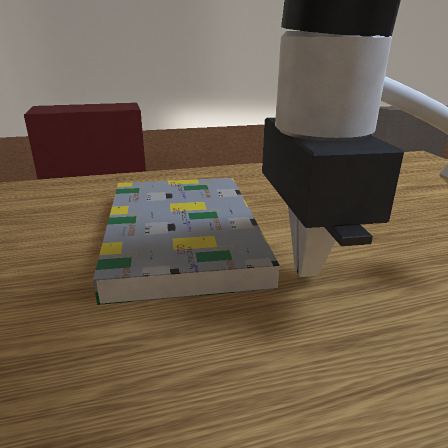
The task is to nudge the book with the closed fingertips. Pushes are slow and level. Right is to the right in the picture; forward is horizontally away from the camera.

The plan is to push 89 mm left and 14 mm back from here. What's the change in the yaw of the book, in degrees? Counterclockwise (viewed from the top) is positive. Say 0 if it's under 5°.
-27
